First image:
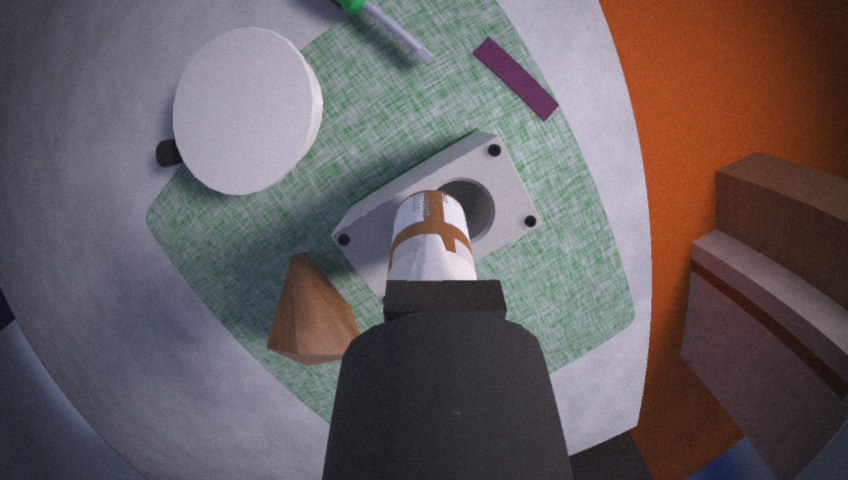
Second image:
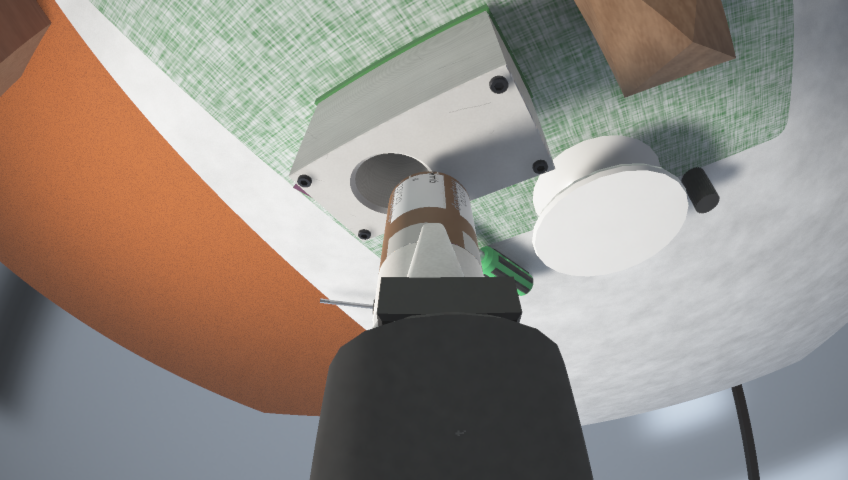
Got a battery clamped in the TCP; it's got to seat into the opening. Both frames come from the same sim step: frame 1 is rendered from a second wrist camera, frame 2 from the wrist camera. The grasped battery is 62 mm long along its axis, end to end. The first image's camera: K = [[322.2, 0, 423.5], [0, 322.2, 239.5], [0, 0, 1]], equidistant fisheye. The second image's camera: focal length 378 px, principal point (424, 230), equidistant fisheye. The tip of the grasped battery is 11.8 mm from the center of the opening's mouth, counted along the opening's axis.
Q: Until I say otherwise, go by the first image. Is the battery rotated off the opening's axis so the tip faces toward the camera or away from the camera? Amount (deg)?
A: Toward, 14.1 degrees

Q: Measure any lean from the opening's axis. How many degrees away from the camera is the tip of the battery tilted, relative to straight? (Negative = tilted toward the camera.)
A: -14.1°

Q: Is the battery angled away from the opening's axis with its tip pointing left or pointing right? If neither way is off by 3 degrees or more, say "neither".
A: Right

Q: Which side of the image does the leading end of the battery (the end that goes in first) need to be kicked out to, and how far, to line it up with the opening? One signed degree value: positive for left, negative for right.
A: 5.2°

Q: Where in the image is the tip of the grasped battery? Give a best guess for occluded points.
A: (430, 220)

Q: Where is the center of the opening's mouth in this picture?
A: (459, 213)

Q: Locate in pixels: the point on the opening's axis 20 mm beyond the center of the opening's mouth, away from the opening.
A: (465, 225)

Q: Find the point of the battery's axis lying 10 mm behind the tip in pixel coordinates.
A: (430, 232)

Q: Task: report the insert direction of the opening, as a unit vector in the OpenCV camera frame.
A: [-0.02, -0.36, 0.93]

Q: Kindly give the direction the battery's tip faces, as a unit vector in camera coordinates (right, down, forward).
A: [0.00, -0.59, 0.81]

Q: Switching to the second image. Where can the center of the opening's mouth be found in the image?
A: (393, 186)

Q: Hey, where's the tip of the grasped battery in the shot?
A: (429, 207)

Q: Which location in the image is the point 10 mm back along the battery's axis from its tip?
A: (429, 221)

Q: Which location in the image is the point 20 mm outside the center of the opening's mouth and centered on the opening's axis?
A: (389, 222)

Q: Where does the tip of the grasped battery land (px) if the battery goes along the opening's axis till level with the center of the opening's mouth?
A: (429, 186)

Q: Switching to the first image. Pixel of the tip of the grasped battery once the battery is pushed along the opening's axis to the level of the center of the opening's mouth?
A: (429, 213)

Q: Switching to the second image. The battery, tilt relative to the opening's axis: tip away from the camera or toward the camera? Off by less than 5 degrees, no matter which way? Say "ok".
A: Away

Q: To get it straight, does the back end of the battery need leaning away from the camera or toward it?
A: Away from the camera
